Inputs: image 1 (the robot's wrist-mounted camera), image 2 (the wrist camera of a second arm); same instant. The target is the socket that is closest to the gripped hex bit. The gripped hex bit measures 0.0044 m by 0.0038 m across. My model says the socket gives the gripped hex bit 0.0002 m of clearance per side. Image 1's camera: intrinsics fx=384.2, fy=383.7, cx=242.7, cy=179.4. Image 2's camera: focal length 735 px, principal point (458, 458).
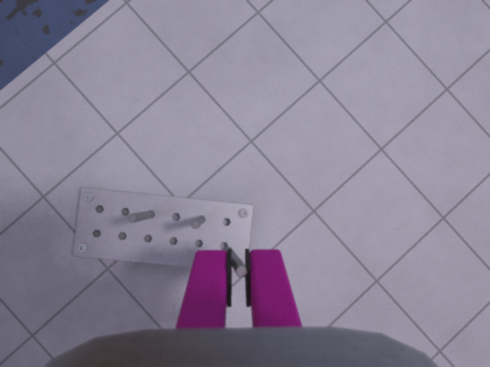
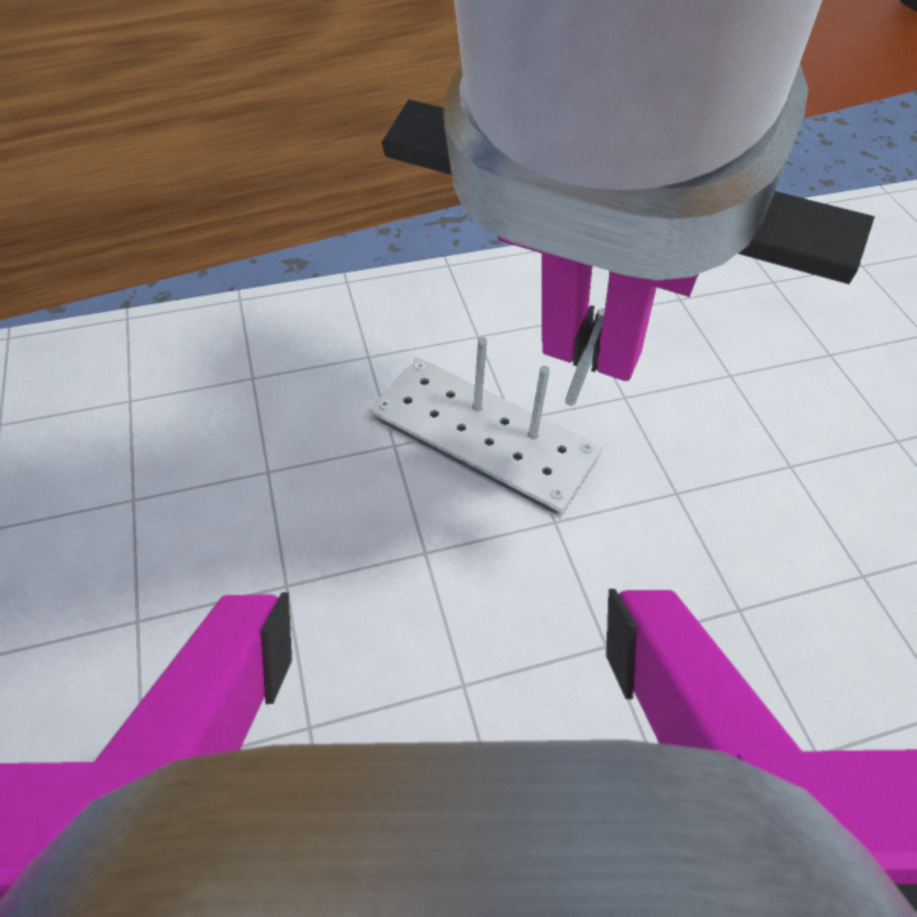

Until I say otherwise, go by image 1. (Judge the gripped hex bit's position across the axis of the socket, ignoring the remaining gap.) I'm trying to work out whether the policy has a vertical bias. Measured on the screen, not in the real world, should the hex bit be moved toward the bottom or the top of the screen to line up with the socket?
Bottom

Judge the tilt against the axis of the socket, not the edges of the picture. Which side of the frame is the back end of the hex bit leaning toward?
Right

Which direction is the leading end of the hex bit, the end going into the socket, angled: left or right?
left

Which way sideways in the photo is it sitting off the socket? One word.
right

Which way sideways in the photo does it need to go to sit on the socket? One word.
left
